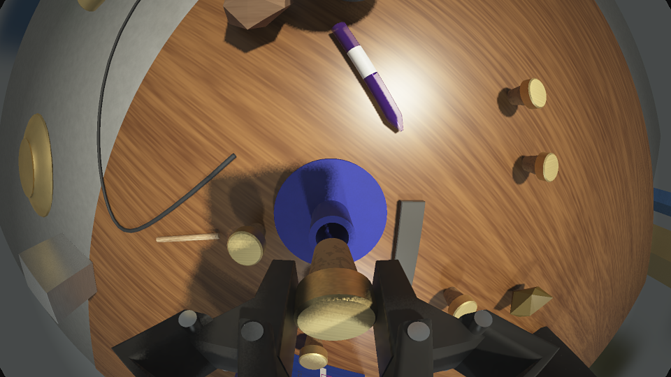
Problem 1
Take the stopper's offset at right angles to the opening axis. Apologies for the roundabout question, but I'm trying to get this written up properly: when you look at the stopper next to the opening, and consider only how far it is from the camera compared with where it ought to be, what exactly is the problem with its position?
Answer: It's too close to the camera
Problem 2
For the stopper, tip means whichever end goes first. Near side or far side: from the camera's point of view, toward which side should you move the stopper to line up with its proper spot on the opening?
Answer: Far side
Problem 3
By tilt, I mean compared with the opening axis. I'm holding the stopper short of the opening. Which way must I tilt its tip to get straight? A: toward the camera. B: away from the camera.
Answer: B
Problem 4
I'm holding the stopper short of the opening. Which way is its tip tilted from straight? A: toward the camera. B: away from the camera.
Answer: A
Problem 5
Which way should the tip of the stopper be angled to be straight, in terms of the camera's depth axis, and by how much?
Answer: Away from the camera, 14°
